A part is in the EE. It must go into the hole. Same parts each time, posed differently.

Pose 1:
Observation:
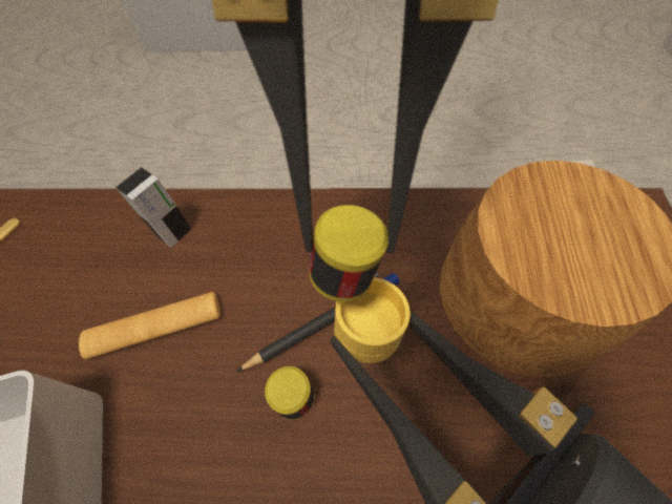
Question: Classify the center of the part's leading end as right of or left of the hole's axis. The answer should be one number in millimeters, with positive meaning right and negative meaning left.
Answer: -16.5

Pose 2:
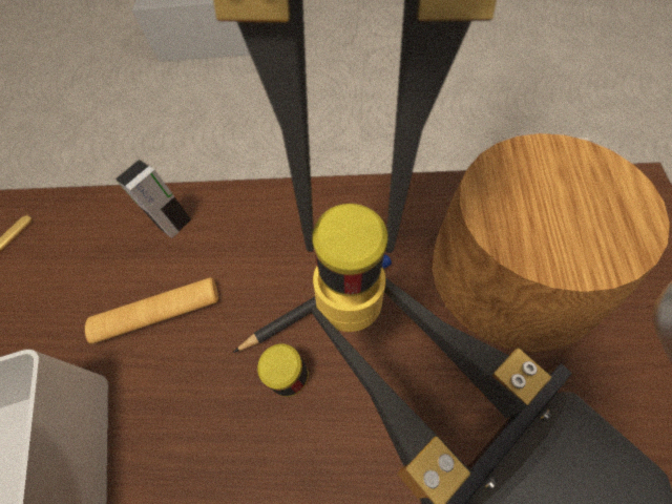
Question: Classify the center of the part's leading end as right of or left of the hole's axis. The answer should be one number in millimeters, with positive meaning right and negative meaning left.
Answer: 0.1

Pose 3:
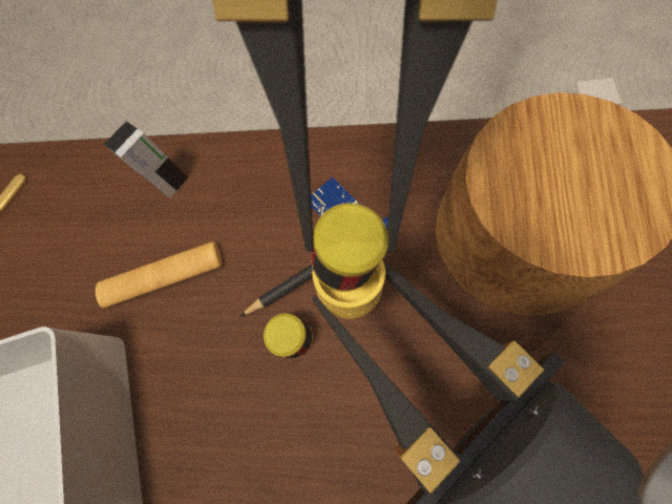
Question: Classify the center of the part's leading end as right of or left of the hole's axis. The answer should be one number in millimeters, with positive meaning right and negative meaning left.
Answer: -2.5
